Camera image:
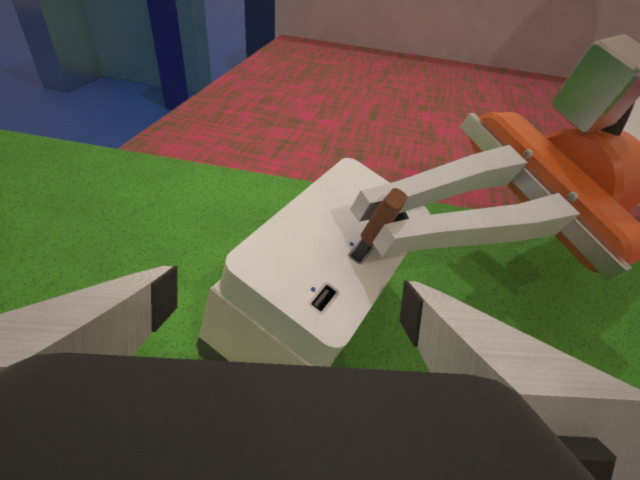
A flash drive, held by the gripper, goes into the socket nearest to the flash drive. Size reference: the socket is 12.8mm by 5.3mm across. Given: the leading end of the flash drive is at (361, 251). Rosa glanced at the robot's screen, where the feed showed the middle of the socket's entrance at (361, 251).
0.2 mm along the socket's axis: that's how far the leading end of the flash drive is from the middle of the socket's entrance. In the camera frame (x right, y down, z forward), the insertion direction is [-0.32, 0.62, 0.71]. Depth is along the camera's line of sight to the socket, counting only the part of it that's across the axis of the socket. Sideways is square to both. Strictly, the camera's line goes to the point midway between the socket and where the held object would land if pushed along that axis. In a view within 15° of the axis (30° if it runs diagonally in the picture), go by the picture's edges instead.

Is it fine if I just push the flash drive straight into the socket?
Yes. It's lined up and straight, so push it straight in.
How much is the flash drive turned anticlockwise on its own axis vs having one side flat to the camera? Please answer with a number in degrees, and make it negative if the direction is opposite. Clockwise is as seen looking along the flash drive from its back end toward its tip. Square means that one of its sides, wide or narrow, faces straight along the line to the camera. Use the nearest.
-4
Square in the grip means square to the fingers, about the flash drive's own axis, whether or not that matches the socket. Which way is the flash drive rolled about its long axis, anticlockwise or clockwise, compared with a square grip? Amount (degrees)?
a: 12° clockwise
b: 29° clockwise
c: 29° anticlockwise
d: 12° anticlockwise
c
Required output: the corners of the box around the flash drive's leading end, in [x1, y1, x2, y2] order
[351, 241, 371, 261]
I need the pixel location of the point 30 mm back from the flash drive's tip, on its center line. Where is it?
(391, 206)
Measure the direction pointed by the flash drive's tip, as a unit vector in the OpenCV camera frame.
[-0.32, 0.62, 0.72]
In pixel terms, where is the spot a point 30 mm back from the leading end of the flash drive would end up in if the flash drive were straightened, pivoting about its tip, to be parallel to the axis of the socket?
(390, 205)
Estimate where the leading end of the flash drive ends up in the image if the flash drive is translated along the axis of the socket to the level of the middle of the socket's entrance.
(361, 251)
